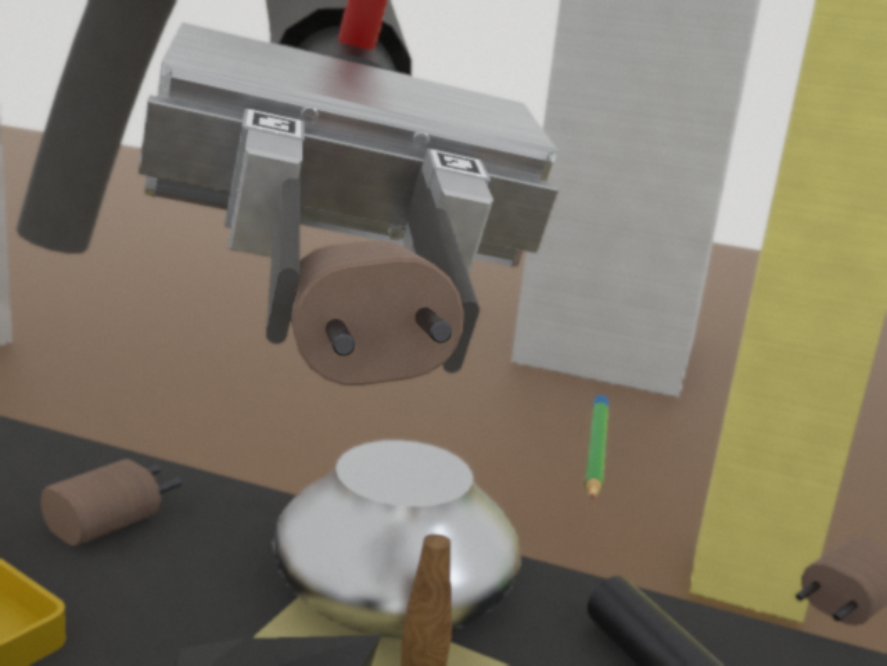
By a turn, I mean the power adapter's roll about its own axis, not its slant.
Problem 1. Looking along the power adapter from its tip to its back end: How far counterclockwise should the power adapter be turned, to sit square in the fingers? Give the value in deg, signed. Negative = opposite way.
-17
